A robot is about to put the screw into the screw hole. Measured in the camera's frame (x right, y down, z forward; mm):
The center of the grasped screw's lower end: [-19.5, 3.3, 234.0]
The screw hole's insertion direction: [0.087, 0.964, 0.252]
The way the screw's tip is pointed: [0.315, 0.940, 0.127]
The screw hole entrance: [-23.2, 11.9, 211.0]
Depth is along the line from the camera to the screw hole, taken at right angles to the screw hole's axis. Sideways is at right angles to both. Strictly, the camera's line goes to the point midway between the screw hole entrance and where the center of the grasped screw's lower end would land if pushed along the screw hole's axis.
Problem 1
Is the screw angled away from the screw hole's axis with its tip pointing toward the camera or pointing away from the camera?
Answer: toward
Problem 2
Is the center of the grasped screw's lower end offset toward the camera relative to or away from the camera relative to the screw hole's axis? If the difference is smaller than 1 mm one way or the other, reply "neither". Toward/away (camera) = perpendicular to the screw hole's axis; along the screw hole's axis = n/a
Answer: away
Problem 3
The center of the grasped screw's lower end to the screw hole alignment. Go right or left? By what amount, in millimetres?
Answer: left, 6.9 mm
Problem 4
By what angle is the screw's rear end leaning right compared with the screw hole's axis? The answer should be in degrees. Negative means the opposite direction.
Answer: -12
